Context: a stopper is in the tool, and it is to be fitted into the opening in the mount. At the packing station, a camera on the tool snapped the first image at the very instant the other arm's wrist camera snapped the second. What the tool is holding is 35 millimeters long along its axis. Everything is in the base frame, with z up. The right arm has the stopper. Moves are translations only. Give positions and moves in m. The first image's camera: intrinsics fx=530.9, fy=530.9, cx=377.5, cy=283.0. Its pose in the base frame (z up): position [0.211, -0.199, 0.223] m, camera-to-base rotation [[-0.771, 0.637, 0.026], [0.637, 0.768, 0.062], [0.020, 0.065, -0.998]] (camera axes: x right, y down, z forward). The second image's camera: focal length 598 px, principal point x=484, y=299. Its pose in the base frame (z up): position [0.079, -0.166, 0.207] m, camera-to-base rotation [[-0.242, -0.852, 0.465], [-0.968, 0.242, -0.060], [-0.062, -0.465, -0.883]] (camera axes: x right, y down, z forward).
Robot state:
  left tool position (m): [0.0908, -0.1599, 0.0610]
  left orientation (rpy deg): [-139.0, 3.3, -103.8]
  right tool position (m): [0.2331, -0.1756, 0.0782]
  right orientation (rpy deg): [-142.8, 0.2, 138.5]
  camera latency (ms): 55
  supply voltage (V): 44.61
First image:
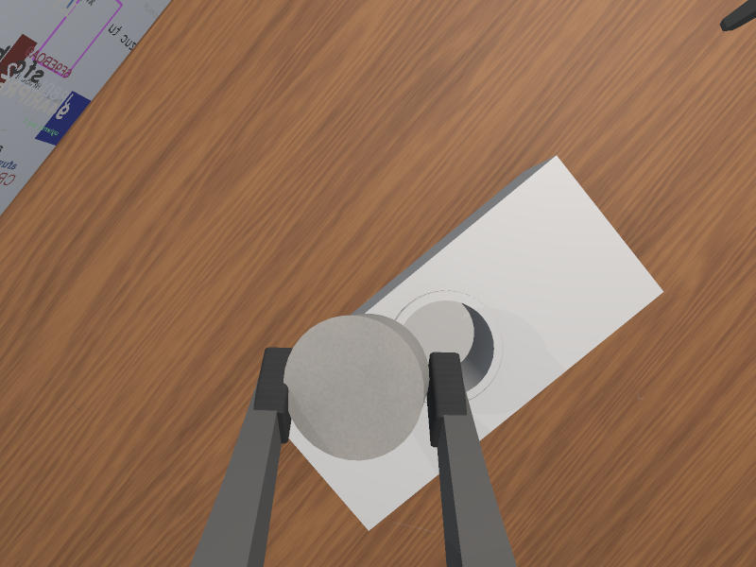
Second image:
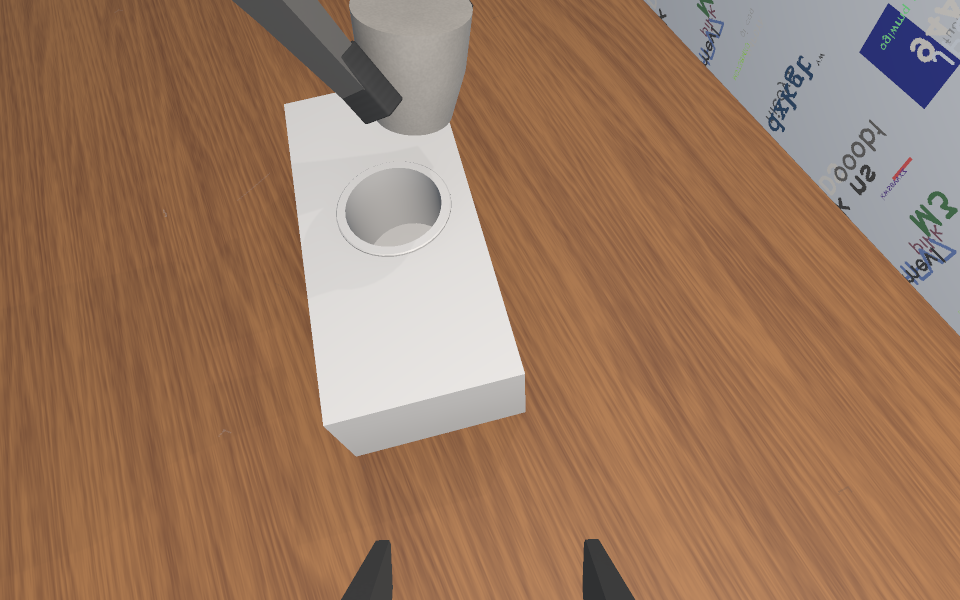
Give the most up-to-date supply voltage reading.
44.61 V

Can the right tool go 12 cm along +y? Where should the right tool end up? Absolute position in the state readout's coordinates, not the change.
[0.2331, -0.0556, 0.0782]

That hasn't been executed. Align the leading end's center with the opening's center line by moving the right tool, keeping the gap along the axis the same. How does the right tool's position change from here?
[-0.0175, 0.0145, 0.0000]
